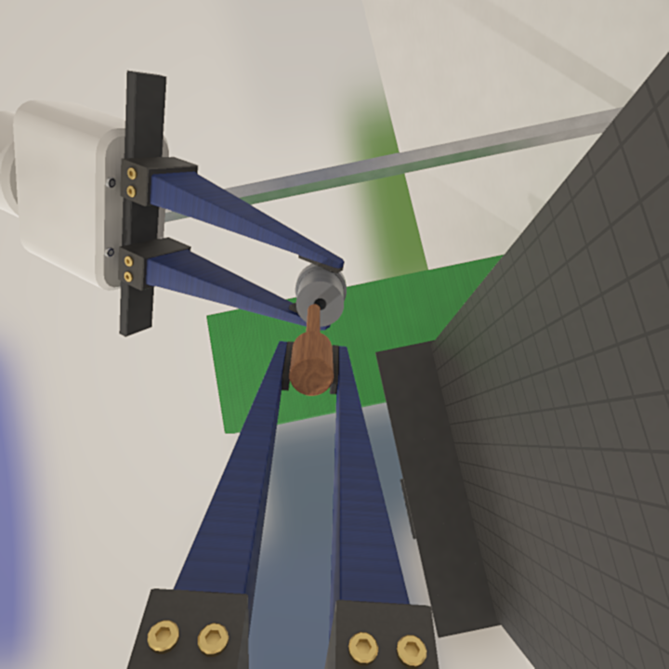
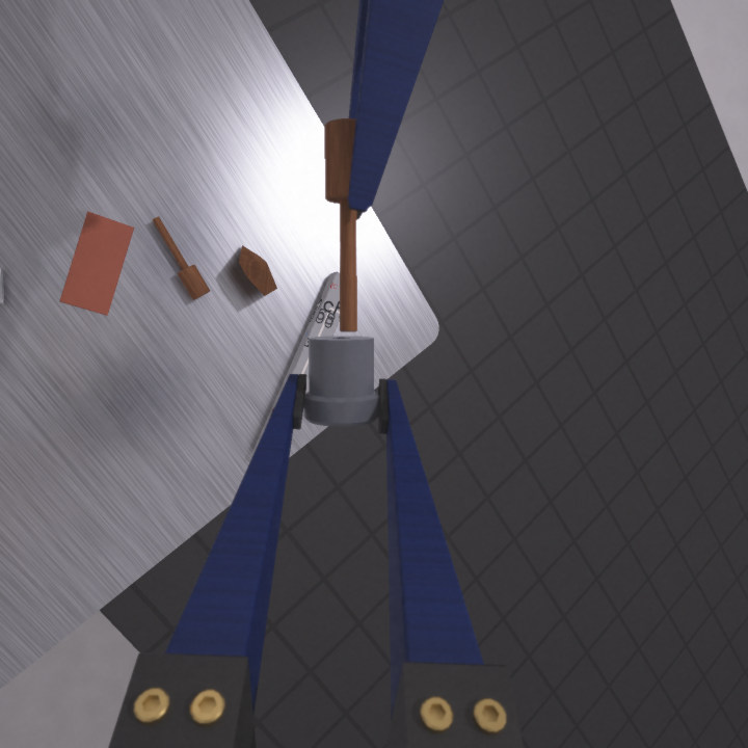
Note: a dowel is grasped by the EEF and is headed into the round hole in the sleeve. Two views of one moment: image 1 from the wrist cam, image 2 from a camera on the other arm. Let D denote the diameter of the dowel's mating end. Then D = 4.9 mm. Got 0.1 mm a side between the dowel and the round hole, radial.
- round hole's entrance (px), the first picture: (320, 304)
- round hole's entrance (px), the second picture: (341, 337)
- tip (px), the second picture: (348, 331)
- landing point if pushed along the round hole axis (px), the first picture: (314, 308)
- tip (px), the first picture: (314, 309)
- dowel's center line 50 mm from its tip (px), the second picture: (347, 150)
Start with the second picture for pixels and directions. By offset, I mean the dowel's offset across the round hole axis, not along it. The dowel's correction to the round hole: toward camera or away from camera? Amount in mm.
Away from camera, 2.0 mm.
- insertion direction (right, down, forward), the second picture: [0.00, 0.99, 0.12]
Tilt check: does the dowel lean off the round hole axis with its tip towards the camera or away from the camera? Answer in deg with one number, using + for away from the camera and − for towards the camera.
-1
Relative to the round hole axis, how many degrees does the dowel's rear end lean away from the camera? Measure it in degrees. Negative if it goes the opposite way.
1
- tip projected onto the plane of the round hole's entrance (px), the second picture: (348, 338)
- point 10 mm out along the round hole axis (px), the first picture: (319, 313)
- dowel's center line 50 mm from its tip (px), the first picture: (311, 367)
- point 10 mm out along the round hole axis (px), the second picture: (341, 303)
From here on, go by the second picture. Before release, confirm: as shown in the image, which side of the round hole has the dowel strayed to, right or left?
Right
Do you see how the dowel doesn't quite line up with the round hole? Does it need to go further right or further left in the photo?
It needs to go further left.
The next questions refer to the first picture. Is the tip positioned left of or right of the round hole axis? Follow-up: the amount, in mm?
left, 2.2 mm
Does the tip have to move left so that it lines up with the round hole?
no
